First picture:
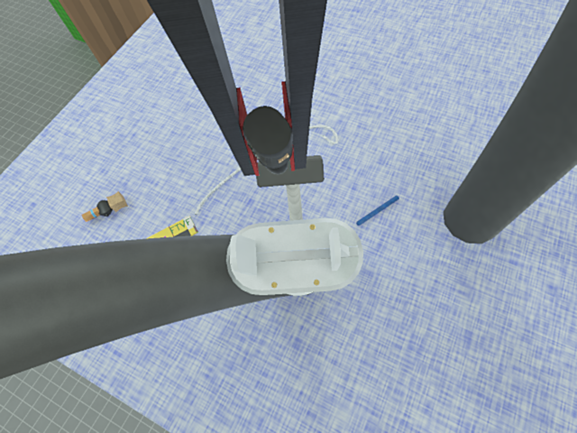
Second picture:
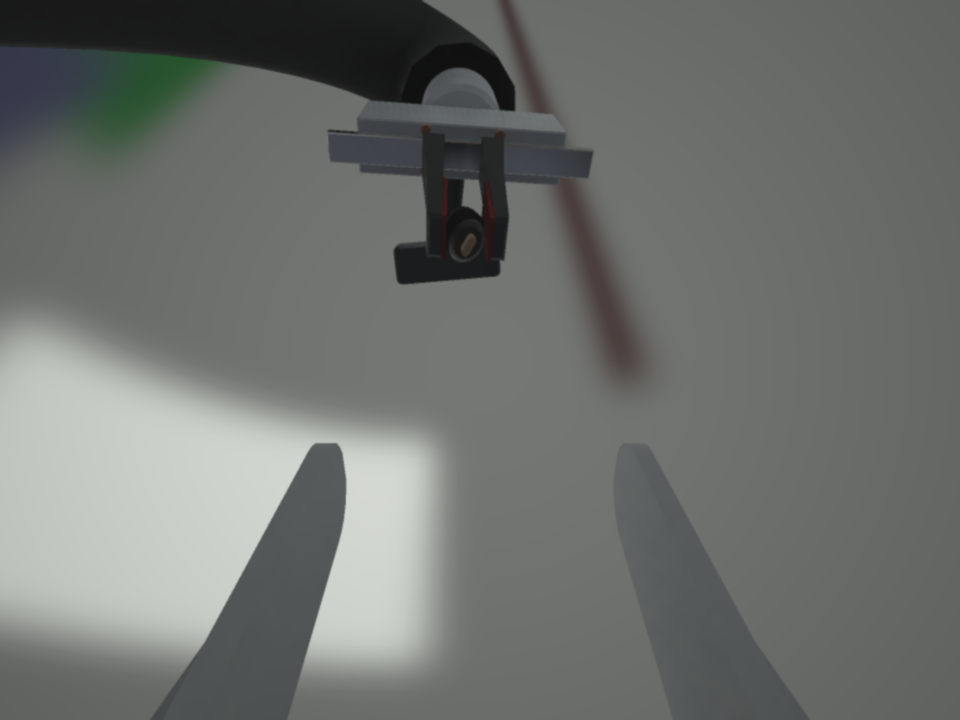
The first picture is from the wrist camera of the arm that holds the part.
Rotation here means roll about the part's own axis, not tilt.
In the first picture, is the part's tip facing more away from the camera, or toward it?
away
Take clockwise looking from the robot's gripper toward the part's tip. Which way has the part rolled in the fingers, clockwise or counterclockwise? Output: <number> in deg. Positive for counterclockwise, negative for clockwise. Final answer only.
+28
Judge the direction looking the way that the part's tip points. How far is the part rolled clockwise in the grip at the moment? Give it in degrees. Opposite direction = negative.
-28
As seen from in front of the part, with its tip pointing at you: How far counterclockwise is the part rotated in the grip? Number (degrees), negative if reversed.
-28
